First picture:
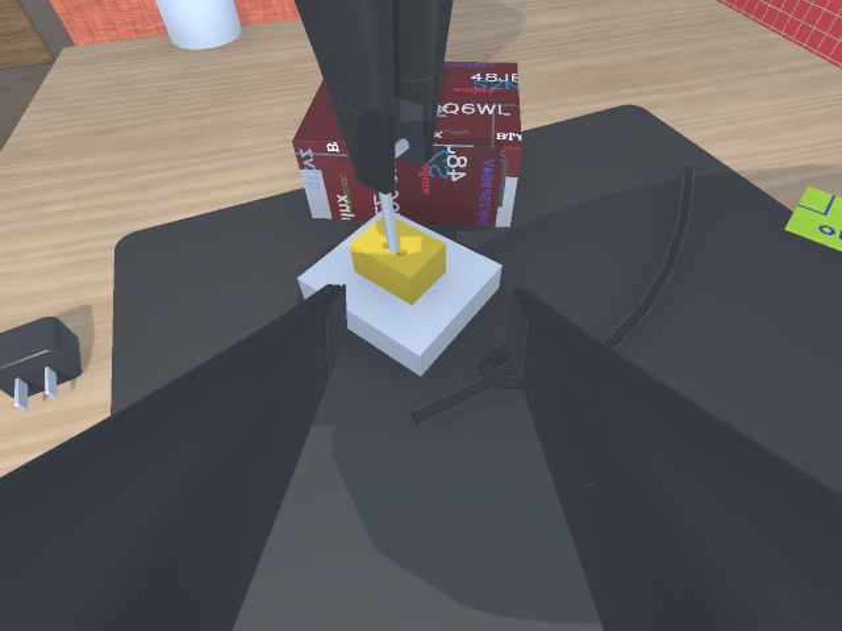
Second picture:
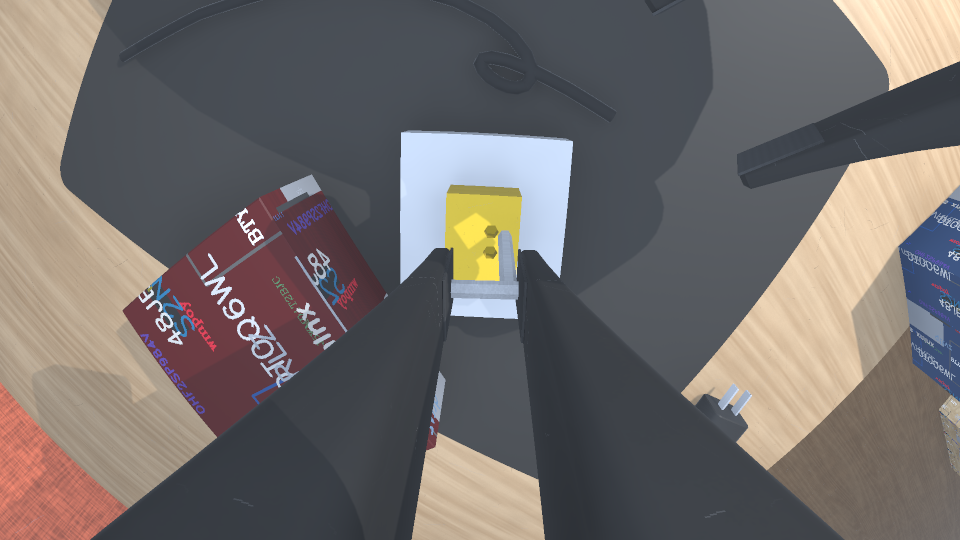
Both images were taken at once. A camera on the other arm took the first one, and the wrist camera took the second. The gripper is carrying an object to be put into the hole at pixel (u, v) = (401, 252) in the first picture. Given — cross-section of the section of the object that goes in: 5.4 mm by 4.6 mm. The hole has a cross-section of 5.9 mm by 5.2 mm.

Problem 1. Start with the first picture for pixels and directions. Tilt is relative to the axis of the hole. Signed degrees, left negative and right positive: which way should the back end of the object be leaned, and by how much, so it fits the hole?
+2°
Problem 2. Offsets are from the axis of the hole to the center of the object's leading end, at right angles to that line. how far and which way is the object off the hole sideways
3 mm left
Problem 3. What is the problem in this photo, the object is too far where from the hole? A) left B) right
A
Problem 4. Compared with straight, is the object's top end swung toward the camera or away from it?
The top end is swung away from the camera.
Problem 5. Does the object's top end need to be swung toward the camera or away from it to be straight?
The top end needs to be swung toward the camera.
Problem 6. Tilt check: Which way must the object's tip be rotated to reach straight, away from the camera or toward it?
The tip must be rotated 3° away from the camera.
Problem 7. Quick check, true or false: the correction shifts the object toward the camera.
False
